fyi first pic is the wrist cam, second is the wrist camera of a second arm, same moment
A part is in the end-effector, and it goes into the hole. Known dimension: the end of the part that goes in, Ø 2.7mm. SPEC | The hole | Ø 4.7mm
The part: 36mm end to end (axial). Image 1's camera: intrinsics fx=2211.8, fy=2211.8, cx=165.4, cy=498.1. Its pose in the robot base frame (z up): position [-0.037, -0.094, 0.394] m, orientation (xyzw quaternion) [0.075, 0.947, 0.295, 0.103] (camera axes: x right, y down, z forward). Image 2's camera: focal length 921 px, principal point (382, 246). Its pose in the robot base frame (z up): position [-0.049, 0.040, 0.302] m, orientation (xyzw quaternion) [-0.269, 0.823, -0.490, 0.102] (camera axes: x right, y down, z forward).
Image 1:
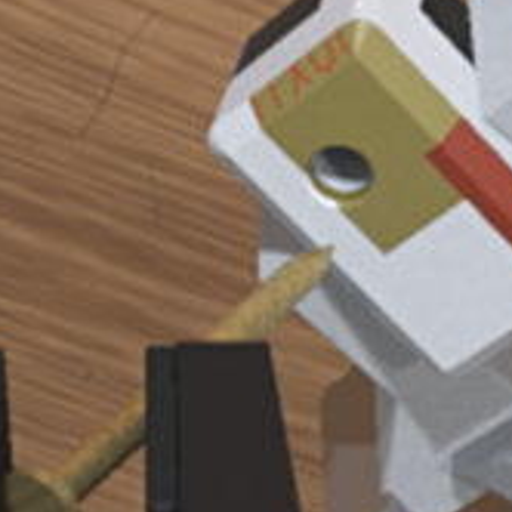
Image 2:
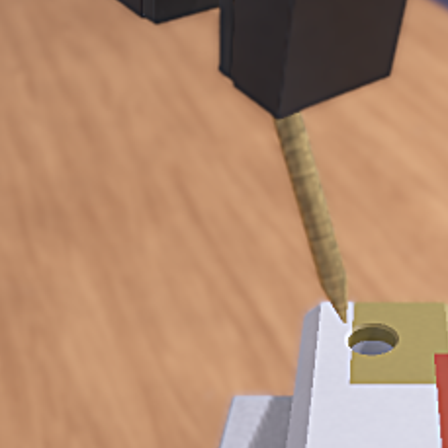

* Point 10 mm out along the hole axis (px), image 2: (371, 250)
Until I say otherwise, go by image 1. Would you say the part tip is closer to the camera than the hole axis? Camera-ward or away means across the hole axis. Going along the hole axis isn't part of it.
No
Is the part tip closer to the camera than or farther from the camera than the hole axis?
Farther
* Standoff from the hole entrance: 4 mm
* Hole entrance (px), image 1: (339, 176)
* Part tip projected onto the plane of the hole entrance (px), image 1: (340, 218)
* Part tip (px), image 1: (332, 246)
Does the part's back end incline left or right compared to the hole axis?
Left
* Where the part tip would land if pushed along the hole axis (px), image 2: (346, 355)
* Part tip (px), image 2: (345, 322)
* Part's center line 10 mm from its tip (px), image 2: (316, 220)
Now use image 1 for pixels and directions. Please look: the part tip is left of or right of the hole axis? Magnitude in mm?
1 mm right
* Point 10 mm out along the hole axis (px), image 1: (317, 250)
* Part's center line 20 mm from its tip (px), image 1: (181, 382)
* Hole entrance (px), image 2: (371, 338)
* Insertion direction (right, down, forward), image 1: [0.21, -0.62, 0.75]
